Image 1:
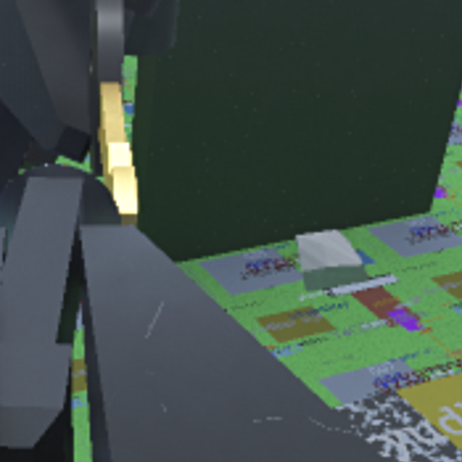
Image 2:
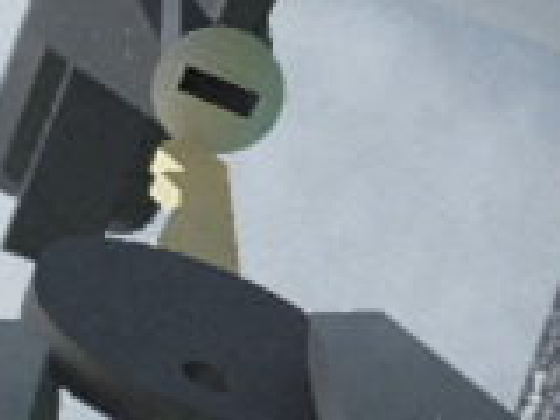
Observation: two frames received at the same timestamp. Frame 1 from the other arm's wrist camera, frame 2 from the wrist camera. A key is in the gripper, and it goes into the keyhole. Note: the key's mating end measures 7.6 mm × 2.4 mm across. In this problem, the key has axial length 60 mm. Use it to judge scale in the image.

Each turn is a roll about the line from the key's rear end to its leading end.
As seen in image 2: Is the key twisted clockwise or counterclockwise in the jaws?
Clockwise
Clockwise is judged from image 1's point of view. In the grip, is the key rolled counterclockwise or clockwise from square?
Counterclockwise
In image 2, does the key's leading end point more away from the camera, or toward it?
Away
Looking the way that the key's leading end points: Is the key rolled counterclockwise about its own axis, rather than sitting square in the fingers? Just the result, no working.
No
